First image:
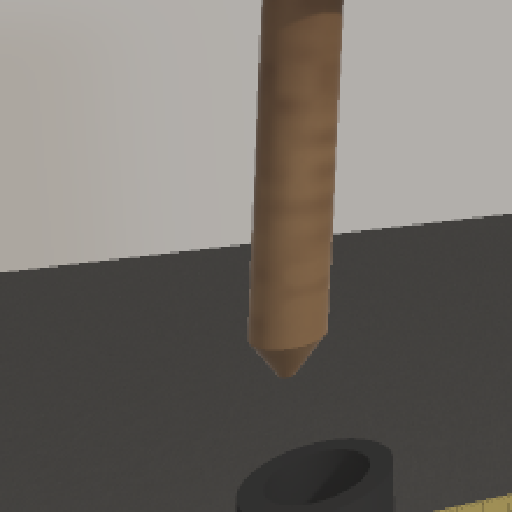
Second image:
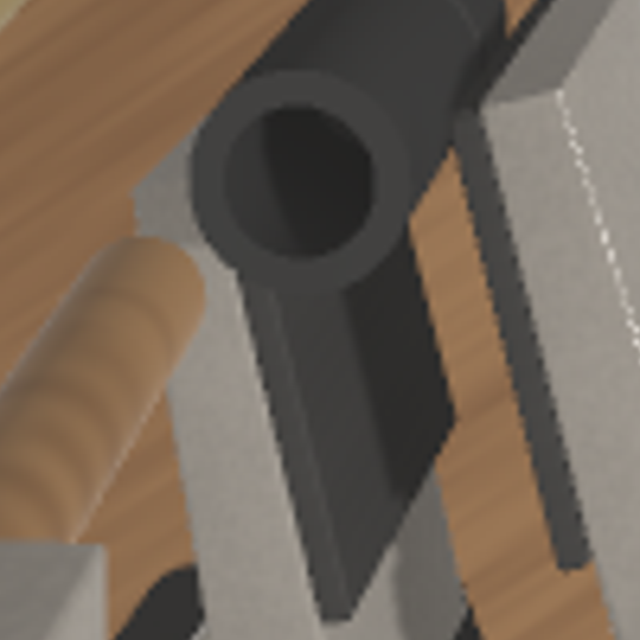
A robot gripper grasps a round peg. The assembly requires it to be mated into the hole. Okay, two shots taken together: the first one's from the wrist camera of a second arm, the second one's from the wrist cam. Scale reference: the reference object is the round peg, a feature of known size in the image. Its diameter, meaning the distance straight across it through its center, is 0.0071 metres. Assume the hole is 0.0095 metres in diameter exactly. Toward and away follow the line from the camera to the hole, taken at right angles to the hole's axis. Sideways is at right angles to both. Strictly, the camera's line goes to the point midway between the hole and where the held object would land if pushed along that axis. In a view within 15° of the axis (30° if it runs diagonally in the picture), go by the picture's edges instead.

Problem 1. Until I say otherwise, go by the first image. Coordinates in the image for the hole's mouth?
[318, 475]
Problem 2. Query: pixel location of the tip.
[286, 373]
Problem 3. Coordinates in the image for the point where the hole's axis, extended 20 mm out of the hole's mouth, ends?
[314, 281]
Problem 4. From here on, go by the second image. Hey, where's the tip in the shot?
[167, 259]
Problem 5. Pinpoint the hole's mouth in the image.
[299, 182]
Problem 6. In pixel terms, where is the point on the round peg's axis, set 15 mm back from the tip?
[66, 416]
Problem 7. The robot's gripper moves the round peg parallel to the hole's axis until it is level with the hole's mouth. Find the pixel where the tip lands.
[233, 175]
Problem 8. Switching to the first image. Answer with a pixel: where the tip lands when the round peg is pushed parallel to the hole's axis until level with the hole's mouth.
[288, 466]
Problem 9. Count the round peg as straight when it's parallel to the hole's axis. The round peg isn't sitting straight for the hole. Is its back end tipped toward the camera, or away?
Toward
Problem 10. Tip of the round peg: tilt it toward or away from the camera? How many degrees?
Toward, 3°
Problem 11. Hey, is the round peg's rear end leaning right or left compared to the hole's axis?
Right
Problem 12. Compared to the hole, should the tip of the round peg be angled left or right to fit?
Right.
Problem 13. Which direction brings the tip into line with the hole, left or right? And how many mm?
Right, 2.6 mm
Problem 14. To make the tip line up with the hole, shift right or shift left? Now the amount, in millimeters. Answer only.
Right, 2.6 mm
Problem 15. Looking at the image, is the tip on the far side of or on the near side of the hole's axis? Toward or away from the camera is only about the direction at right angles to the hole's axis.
Far side
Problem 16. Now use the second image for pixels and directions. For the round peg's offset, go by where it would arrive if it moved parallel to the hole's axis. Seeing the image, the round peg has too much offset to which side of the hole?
The left
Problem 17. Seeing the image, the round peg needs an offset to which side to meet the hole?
The right
